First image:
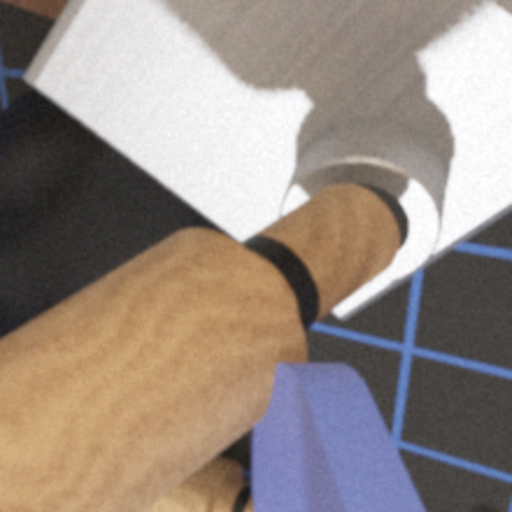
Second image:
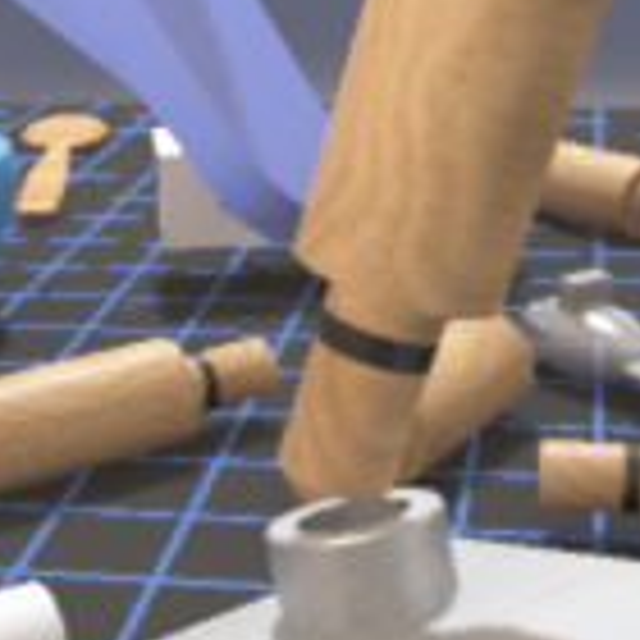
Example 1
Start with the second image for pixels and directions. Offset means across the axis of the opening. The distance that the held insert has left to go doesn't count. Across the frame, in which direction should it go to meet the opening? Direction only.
right

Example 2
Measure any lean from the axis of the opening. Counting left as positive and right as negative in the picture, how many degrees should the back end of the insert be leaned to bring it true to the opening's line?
27°

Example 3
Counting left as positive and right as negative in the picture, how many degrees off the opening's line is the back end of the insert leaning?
-27°

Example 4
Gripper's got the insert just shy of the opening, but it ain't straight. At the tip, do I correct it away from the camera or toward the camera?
Toward

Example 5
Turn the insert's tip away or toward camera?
toward

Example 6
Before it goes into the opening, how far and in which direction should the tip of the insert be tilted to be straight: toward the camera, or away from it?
10° toward the camera

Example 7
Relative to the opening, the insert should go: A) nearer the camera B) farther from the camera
B

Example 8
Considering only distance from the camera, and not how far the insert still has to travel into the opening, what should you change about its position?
Move it farther from the camera
